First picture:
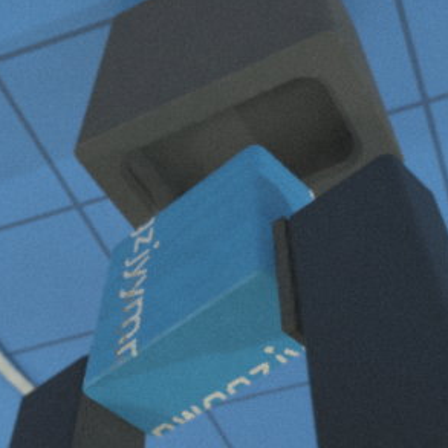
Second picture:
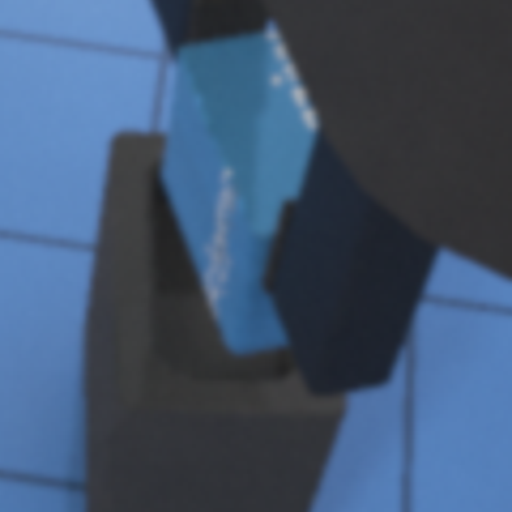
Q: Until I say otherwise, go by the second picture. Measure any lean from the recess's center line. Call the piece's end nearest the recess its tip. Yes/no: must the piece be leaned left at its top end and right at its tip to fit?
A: no

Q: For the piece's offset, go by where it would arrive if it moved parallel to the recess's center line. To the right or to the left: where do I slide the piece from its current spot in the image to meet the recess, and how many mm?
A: To the left, 2.1 mm

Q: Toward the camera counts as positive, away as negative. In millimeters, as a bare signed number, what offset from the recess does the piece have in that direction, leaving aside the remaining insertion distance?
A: 5.1

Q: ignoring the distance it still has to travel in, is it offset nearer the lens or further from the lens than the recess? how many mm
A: nearer the lens, 5.1 mm

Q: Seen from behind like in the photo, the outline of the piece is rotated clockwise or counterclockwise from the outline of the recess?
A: counterclockwise

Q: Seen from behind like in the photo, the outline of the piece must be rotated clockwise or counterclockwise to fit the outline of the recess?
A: clockwise

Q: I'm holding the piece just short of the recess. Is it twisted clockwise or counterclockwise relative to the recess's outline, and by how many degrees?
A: Counterclockwise, 15 degrees.
